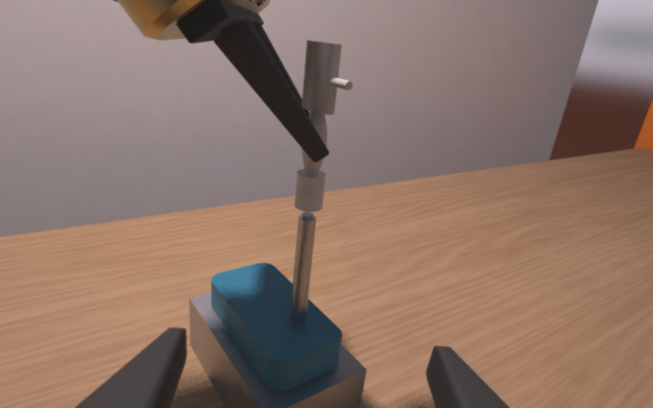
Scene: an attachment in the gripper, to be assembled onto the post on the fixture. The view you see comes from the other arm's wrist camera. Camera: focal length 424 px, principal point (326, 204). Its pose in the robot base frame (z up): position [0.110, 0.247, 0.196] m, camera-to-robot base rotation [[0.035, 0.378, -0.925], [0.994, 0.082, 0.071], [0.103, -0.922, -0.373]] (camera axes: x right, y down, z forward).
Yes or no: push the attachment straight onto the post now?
Yes. It's lined up and straight, so guide it straight on.

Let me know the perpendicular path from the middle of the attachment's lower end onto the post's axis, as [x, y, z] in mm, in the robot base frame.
[0.0, 0.0, 0.0]

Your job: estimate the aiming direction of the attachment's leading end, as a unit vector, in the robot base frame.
[0.00, 0.00, -1.00]
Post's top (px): (307, 214)
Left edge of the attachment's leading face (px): (294, 205)
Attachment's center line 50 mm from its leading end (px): (318, 97)
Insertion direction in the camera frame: [-0.10, 0.92, 0.37]
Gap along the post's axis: 4.0 mm
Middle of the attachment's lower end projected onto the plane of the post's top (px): (307, 214)
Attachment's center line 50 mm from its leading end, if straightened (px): (318, 97)
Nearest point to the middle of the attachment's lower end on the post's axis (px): (308, 206)
